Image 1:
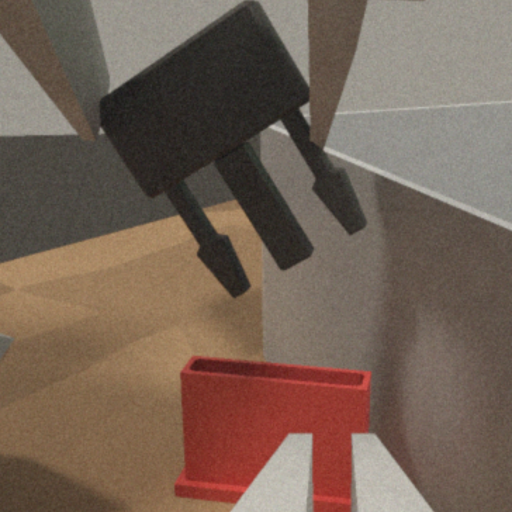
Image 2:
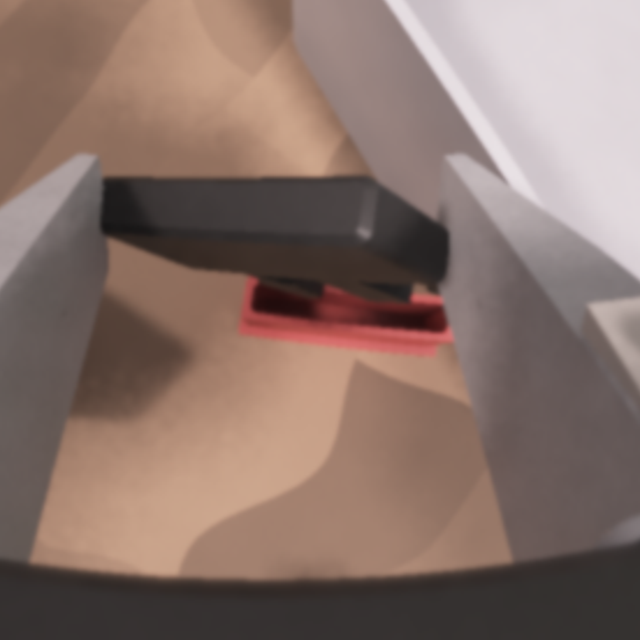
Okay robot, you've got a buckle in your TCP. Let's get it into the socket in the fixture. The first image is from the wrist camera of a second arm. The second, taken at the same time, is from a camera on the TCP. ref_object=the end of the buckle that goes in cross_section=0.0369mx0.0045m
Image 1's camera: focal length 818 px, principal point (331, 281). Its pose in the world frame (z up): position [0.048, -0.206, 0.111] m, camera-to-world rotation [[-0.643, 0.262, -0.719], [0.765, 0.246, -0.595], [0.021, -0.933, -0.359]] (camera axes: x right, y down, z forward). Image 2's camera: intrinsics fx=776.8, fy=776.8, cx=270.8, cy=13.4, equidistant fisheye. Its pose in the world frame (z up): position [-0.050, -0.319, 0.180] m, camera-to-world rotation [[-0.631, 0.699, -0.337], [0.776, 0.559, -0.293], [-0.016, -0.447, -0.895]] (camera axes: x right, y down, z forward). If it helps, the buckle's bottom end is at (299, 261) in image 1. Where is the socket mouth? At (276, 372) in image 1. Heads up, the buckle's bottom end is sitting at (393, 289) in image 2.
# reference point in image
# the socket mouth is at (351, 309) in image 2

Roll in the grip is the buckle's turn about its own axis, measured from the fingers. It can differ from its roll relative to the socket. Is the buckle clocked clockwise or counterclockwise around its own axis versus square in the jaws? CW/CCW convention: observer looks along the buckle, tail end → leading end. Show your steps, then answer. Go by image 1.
Across its leading end, its midline runs from (235, 296) to (366, 225)
Square in the fingers, that would run from (232, 300) to (367, 221)
So it's rolled about 12° clockwise
So: Clockwise

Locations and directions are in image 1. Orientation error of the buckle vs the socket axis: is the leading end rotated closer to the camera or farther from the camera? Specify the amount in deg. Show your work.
If it were straight, the buckle would be seen about 70° from end-on
It's seen about 81° from end-on
Its tail end leans 81 - 70 = 11° farther from the camera, so its leading end points closer to the camera
So: Closer, 11°

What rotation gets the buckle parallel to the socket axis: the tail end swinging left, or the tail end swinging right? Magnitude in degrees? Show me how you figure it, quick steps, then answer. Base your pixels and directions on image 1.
Leading end at (299, 261)
30 mm back along its center line: (221, 136)
If it were straight, that would be at (299, 117)
The difference has a component of 79.4 px left
At about 5.04 px/mm, that's 79.4 / 5.04 = 15.8 mm
Its tail end leans asin(15.8 / 30) = 32° that way, so its leading end points right
So: Right, 32°

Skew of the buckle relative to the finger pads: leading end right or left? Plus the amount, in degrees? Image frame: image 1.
Right, 33°

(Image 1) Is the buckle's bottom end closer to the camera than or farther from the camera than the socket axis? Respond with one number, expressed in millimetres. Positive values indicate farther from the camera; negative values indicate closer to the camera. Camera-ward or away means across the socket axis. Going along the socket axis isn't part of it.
0.7
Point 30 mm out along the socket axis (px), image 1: (275, 241)
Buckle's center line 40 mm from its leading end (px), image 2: (252, 227)
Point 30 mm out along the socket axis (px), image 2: (367, 294)
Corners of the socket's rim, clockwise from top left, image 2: (253, 282), (450, 304), (447, 334), (249, 312)
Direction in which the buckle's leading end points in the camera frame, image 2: [0.55, 0.47, 0.69]
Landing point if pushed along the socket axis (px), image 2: (375, 304)
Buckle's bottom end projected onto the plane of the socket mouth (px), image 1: (298, 370)

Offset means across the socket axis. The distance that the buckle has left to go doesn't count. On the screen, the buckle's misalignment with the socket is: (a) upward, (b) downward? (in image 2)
(a) upward

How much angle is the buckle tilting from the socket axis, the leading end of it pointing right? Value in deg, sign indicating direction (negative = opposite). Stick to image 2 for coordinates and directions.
32

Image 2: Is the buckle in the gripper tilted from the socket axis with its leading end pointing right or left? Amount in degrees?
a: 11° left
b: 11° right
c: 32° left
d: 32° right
d
